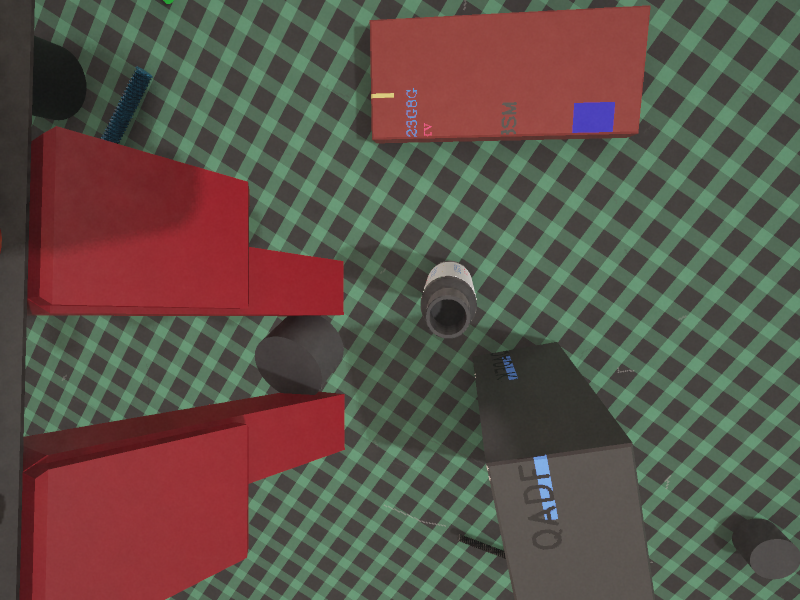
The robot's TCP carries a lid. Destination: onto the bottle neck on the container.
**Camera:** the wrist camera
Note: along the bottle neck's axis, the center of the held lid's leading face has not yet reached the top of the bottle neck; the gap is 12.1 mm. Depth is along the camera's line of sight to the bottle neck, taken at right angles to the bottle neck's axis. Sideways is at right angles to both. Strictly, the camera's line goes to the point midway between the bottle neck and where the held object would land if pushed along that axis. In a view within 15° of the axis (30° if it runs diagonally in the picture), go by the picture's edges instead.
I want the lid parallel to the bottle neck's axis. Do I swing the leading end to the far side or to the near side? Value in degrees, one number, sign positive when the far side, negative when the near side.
21.3
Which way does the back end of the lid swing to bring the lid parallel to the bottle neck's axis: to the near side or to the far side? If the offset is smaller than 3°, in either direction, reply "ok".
Near side
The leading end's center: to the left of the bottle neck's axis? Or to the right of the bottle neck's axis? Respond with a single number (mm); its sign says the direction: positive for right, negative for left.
-27
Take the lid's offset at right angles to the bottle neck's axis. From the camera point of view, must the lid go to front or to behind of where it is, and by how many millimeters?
To front, 19 mm
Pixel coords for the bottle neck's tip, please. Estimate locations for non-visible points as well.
[447, 317]
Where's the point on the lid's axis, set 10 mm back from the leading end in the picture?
[291, 364]
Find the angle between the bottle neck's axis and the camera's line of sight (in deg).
14.2
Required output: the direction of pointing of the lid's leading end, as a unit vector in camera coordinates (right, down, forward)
[0.33, -0.47, 0.82]
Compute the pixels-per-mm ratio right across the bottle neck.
3.8
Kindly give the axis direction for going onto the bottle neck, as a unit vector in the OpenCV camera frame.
[0.11, -0.21, 0.97]
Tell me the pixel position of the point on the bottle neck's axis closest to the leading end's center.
[447, 329]
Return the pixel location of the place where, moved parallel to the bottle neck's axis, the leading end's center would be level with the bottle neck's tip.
[325, 327]
